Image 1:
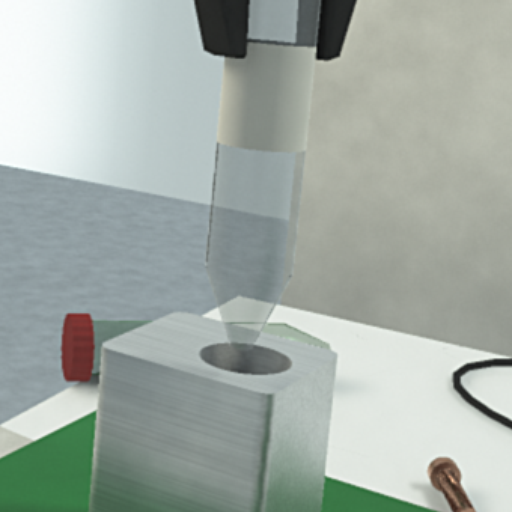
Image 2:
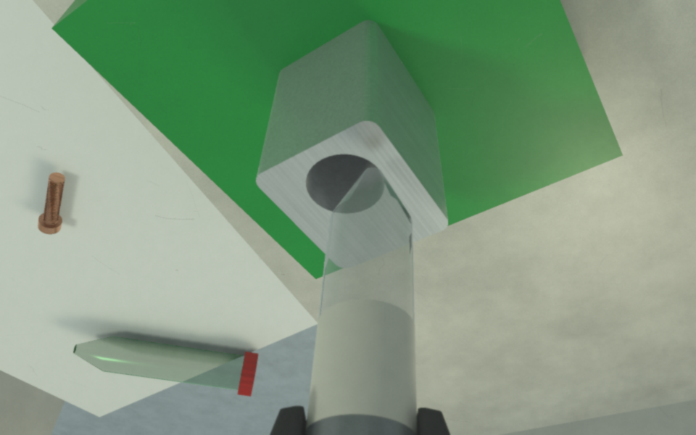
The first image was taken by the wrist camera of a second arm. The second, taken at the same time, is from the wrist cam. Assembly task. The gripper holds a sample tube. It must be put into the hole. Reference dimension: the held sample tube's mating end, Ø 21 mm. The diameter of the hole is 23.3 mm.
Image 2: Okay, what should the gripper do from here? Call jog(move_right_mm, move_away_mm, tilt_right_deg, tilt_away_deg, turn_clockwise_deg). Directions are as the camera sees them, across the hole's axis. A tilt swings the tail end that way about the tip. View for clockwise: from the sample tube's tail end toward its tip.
jog(-7.8, 10.4, 2, -2, 0)
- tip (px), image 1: [241, 346]
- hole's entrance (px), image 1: [245, 358]
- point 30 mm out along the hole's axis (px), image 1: [256, 241]
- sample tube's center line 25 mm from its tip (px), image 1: [251, 244]
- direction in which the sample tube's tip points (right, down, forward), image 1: [-0.09, 0.99, 0.09]
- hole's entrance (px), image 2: [345, 185]
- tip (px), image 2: [373, 174]
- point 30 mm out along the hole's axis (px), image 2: [341, 262]
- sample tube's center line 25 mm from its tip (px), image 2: [369, 244]
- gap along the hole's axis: 7.1 mm
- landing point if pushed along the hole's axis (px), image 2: [373, 158]
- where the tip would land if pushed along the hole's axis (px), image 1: [238, 375]
